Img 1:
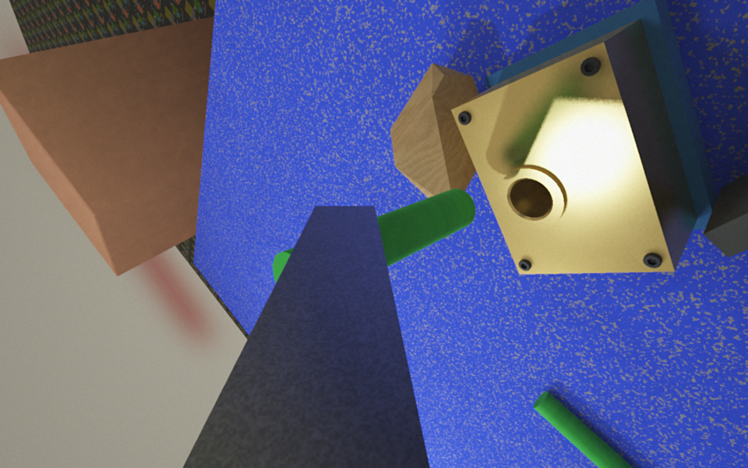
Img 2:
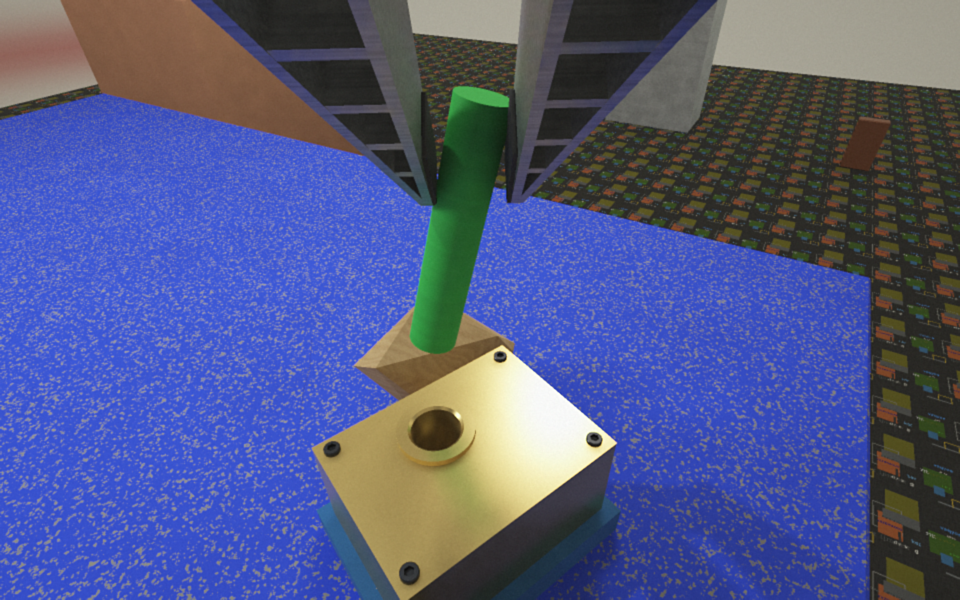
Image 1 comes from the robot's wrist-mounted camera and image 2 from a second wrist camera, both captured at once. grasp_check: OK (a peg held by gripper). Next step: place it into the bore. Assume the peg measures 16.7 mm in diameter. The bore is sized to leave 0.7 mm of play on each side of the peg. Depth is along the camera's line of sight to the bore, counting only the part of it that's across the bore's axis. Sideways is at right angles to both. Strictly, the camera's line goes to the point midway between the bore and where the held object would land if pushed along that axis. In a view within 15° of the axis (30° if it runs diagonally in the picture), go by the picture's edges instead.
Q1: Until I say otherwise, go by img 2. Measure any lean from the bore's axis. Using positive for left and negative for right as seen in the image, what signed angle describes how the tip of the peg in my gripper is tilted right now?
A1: 14°
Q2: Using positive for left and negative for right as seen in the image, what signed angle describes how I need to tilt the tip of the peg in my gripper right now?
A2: -14°
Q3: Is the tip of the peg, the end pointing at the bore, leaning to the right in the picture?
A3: No
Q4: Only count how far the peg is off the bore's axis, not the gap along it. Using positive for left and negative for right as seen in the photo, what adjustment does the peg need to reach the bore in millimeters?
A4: +2.3 mm
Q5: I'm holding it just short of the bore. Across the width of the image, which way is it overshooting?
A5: To the right.
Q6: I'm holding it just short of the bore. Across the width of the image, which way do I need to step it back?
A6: To the left.
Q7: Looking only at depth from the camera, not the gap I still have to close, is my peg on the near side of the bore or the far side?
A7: It's on the far side.
